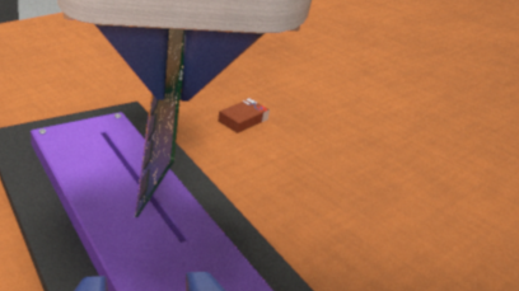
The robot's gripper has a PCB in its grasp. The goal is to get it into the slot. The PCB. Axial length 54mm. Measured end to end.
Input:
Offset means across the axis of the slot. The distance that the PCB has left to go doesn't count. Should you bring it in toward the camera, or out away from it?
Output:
Out away from it
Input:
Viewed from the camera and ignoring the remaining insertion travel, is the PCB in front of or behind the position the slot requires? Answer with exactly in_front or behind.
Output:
in_front
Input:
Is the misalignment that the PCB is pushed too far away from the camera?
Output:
No
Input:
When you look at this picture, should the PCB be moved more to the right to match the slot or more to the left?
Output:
left
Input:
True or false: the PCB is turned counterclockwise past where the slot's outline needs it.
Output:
False
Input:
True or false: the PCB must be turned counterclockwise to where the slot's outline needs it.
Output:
True
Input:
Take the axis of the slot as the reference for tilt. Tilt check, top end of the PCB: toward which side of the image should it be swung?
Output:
Left
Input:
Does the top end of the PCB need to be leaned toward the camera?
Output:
No
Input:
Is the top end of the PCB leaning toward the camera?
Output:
Yes
